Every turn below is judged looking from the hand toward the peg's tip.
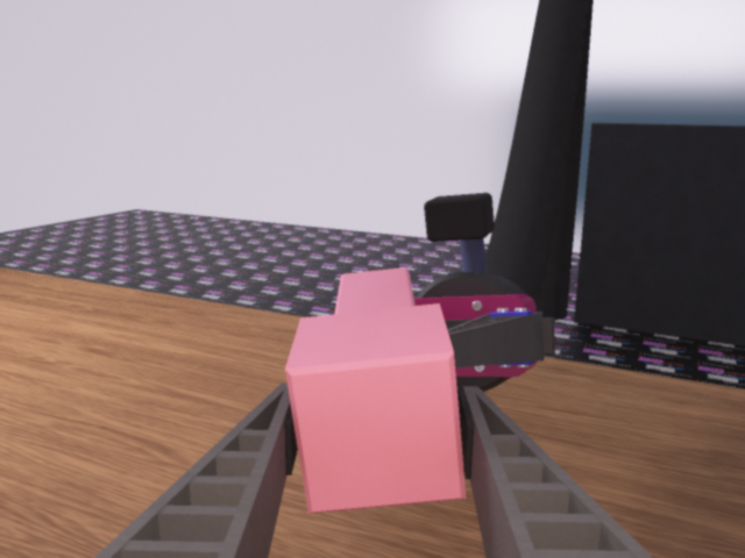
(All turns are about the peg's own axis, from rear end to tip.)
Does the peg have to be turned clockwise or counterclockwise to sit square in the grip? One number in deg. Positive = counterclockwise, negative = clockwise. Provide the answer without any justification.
-7.2
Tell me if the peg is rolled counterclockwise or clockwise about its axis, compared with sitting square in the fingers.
counterclockwise
